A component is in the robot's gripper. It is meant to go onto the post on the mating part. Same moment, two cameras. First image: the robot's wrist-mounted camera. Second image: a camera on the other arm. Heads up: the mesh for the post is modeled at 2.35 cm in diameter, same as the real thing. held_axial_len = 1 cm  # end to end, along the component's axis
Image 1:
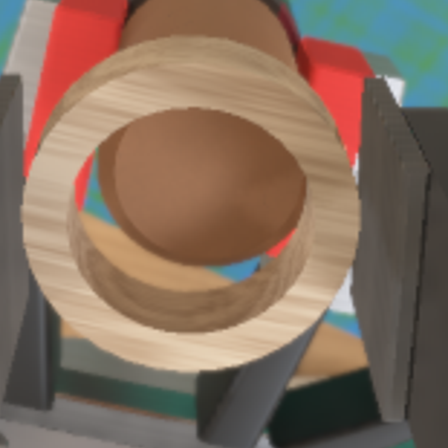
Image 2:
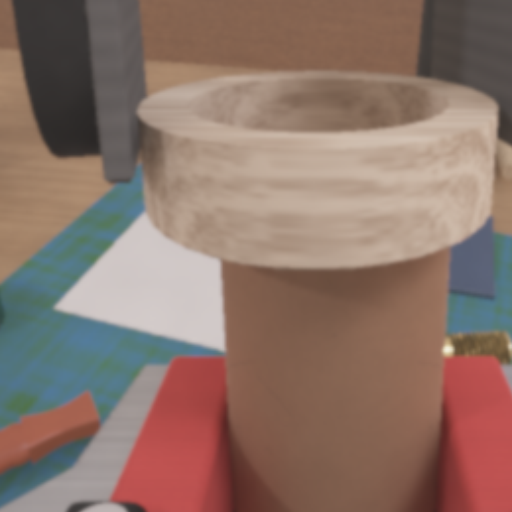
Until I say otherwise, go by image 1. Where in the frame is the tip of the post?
(208, 174)

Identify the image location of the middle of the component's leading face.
(190, 187)

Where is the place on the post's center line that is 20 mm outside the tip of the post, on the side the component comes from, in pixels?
(212, 257)

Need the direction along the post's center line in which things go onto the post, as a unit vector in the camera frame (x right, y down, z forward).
[0.01, -0.25, 0.97]

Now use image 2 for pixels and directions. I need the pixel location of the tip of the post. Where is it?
(334, 190)

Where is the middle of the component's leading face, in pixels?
(319, 195)

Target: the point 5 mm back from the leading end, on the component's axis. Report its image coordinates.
(319, 146)

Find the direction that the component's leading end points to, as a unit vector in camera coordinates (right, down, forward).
[0.00, 0.96, 0.29]

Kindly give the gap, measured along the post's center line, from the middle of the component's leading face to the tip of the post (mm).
0

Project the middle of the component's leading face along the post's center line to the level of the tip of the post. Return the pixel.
(319, 196)

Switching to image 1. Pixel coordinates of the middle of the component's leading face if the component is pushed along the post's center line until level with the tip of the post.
(190, 187)

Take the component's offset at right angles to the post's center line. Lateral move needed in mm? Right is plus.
2 mm

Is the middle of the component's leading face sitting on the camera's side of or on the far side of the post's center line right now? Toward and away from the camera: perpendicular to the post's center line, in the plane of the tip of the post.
Far side

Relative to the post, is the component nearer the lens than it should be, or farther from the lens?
Farther

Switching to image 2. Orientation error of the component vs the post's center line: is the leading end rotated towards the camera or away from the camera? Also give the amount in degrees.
0°
